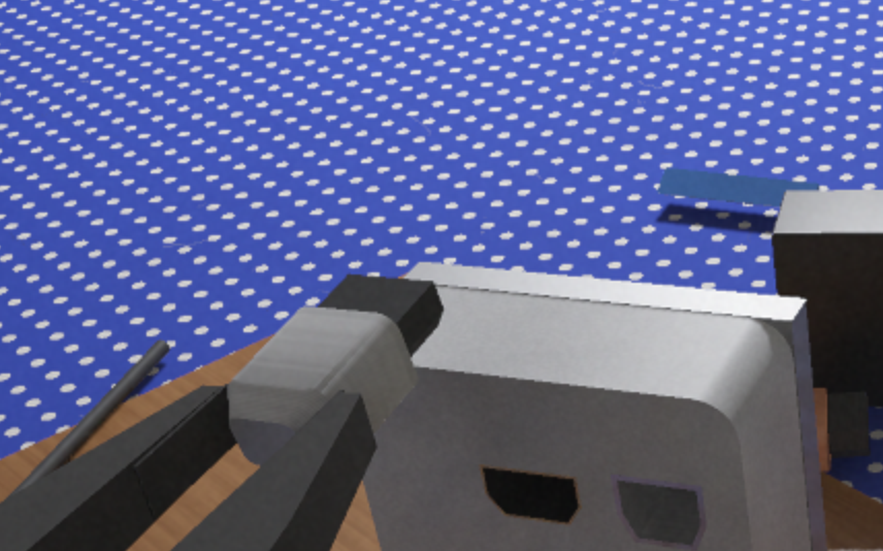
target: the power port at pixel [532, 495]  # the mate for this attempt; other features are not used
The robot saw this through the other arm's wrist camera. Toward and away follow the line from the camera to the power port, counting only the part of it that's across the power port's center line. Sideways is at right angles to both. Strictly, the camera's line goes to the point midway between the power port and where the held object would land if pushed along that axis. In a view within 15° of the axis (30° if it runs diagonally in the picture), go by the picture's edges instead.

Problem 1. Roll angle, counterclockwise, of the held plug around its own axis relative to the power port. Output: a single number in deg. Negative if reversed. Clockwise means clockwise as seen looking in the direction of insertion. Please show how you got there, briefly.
Across its tip, its midline runs from (391, 276) to (409, 322)
Matched to the power port, that would run from (392, 276) to (407, 322)
So it's rolled about 4° counterclockwise
Answer: 4

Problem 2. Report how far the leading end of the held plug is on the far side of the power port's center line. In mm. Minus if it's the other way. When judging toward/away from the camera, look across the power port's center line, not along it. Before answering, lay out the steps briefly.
Tip at (400, 299), power port at (532, 495)
Gap along the axis ≈ 2.3 mm
Pushed straight in, it lands at (406, 293)
Its miss has a component of 72.9 px closer to the camera
Scale that way ≈ 4.13 px/mm
Offset = 72.9 / 4.13 = 17.7 mm
Answer: -17.7

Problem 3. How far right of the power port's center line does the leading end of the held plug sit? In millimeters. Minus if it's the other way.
-39.0

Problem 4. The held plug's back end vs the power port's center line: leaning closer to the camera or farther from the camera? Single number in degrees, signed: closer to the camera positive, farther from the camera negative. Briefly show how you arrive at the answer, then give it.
If it were straight, the held plug would be seen about 43° from end-on
It's seen about 51° from end-on
Its back end leans 51 - 43 = 8° farther from the camera, so its tip points closer to the camera
Answer: -8
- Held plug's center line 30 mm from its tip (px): (302, 408)
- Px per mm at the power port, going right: 5.6
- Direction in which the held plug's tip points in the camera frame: [0.40, -0.67, 0.62]
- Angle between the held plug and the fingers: 10°
